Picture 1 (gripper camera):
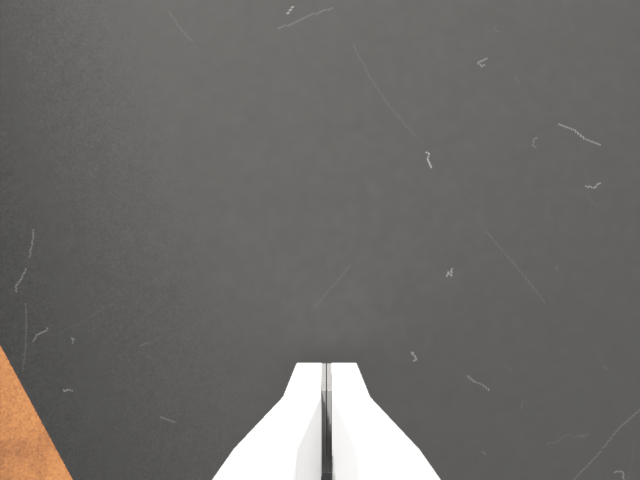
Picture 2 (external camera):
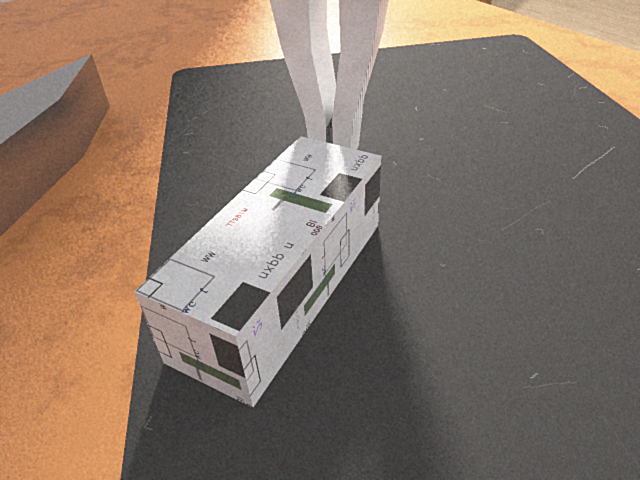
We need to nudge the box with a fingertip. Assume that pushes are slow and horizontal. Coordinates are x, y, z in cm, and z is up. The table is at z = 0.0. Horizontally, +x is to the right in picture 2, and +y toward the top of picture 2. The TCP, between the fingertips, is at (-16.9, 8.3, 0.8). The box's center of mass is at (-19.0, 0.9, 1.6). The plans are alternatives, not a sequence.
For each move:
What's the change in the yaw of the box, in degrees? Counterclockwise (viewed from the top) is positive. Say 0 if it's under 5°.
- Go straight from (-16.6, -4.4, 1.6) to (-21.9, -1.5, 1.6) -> -41
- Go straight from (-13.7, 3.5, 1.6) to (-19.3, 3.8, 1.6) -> 44
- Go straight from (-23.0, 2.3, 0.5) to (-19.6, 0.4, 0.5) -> 13
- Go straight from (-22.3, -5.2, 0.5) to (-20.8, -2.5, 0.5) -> 0
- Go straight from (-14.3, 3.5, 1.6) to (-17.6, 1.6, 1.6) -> 13
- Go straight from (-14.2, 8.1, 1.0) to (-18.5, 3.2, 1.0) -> 14
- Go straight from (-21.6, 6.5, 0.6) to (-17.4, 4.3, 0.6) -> -28
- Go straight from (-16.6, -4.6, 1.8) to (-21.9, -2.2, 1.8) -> -37
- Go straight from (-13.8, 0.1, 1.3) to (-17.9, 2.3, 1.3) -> 27
